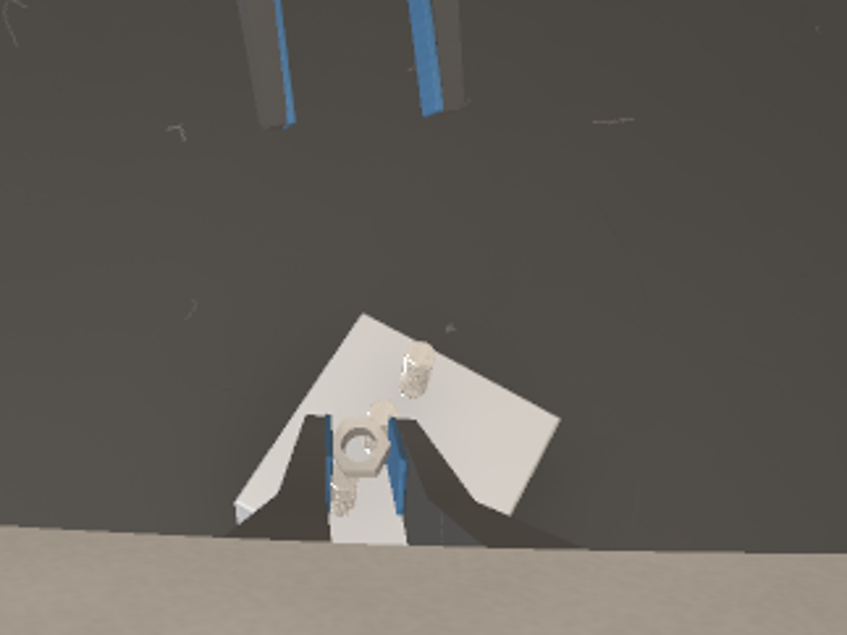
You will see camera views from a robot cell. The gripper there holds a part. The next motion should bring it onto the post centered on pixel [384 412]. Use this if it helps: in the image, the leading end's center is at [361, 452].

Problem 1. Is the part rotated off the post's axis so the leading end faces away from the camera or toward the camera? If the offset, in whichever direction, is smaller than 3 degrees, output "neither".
Away
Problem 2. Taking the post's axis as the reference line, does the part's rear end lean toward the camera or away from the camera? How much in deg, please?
10 degrees toward
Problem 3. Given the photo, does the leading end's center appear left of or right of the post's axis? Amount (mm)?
2.6 mm left
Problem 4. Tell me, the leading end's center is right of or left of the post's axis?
Left
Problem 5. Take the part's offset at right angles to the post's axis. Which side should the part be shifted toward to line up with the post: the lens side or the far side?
the far side
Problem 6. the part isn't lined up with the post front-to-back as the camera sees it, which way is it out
forward, toward the camera
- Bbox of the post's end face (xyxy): [369, 399, 399, 426]
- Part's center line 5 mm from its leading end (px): [359, 444]
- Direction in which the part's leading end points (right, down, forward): [0.16, 0.27, 0.95]
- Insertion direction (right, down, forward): [-0.01, 0.40, 0.92]
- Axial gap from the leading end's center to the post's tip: 7.4 mm
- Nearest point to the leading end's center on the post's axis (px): [388, 395]
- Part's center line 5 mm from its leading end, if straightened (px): [363, 440]
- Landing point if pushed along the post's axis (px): [358, 468]
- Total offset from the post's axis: 12.7 mm
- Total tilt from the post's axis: 13 degrees
